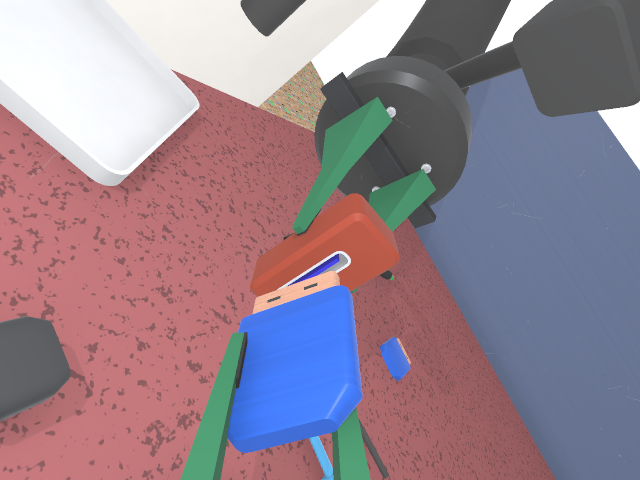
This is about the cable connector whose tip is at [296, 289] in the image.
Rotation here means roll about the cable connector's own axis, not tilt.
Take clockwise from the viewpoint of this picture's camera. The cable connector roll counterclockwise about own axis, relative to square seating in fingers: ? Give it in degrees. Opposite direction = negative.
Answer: 30
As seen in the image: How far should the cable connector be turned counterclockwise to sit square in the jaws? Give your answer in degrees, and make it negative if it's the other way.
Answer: -30
